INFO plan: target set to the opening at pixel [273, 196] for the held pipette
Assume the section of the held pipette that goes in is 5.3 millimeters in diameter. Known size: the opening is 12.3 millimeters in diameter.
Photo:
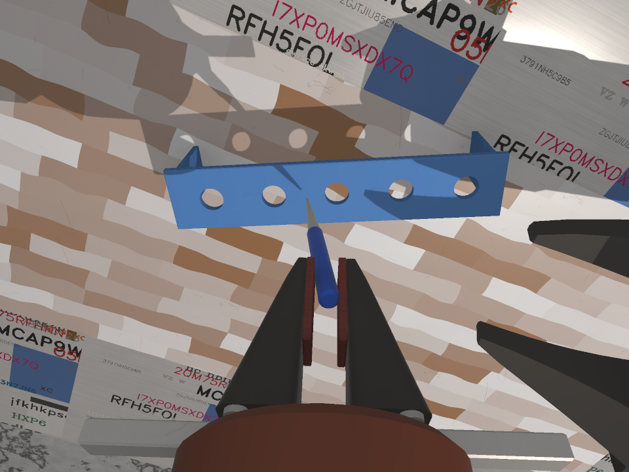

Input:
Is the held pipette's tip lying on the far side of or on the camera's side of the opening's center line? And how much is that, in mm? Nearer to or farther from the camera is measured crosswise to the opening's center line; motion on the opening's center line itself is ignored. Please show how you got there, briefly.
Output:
Tip at (307, 199), opening at (273, 196)
Gap along the axis ≈ 7.0 mm
Pushed straight in, it lands at (308, 193)
Its miss has a component of 10.1 px towards the camera
Scale that way ≈ 1.78 px/mm
Offset = 10.1 / 1.78 = 5.7 mm
Final answer: 5.7 mm to the camera's side
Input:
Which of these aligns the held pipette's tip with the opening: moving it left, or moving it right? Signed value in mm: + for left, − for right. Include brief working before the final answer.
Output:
Tip at (307, 199), opening at (273, 196)
Gap along the axis ≈ 7.0 mm
Pushed straight in, it lands at (308, 193)
Its miss has a component of 33.0 px right
Scale that way ≈ 1.98 px/mm
Offset = 33.0 / 1.98 = 16.7 mm
Final answer: 16.7
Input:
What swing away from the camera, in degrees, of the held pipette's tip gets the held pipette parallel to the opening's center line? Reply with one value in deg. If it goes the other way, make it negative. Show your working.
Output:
Tip at (307, 199)
50 mm back along its center line: (315, 236)
If it were straight, that would be at (300, 255)
The difference has a component of 20.1 px towards the camera
At about 2.18 px/mm, that's 20.1 / 2.18 = 9.2 mm
Its tail end leans asin(9.2 / 50) = 11° that way, so its tip points away from the camera
Final answer: -11
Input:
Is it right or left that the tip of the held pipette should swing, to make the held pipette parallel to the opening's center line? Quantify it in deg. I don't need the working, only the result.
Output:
5° right
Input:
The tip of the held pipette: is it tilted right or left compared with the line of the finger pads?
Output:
left
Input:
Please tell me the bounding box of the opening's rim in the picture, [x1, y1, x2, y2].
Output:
[261, 185, 285, 207]
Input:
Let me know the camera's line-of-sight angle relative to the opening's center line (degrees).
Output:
27
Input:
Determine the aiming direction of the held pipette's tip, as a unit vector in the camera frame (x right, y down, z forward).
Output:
[-0.08, -0.36, 0.93]
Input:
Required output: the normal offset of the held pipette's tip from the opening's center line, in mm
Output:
17.6
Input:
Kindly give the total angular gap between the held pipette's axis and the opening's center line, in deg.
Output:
12
